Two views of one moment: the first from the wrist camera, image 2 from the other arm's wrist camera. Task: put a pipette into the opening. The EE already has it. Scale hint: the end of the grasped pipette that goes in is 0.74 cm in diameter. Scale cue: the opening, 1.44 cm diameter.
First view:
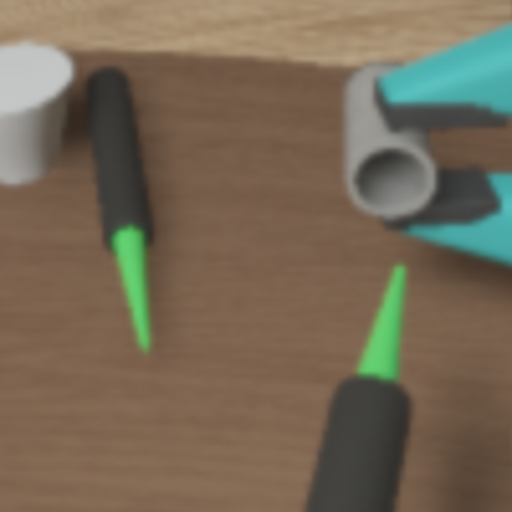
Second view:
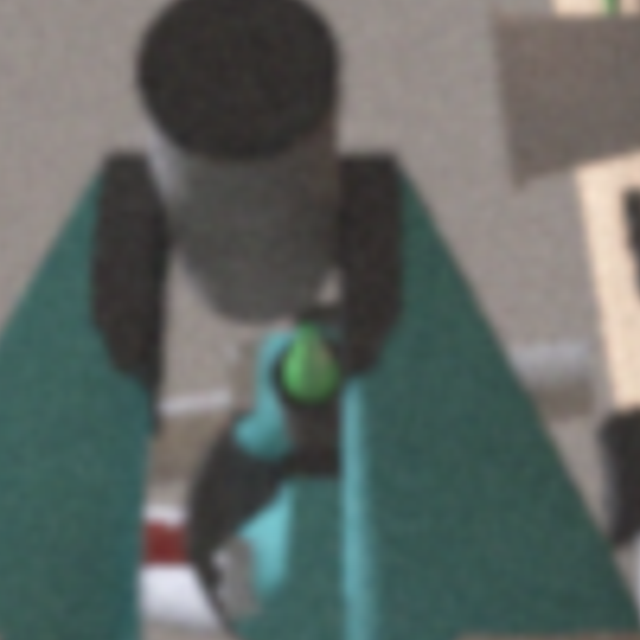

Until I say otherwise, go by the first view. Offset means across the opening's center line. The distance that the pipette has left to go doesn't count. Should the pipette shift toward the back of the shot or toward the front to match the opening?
Toward the front

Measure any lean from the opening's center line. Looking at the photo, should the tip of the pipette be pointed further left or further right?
It should be pointed further left.

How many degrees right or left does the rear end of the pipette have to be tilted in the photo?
9° right.

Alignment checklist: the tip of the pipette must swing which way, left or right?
left
